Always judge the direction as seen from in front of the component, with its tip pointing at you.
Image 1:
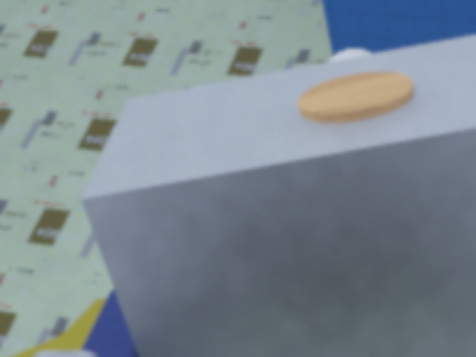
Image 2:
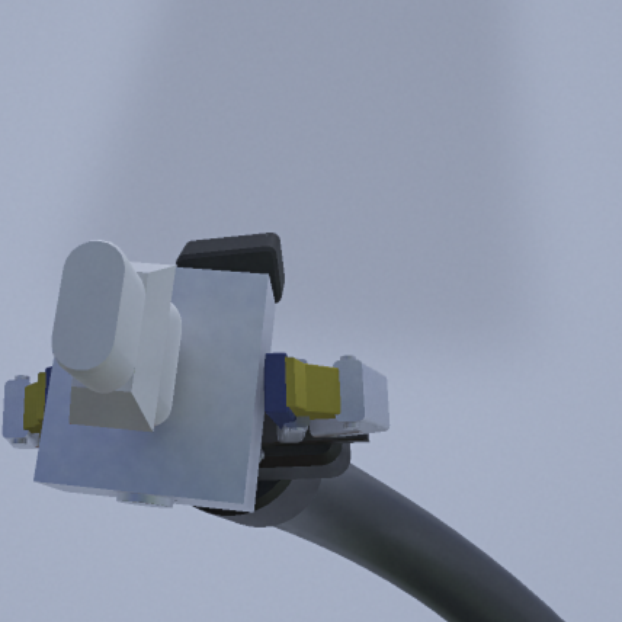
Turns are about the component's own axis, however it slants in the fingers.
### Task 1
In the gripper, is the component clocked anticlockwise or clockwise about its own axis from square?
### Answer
clockwise
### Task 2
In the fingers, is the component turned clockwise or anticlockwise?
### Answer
clockwise
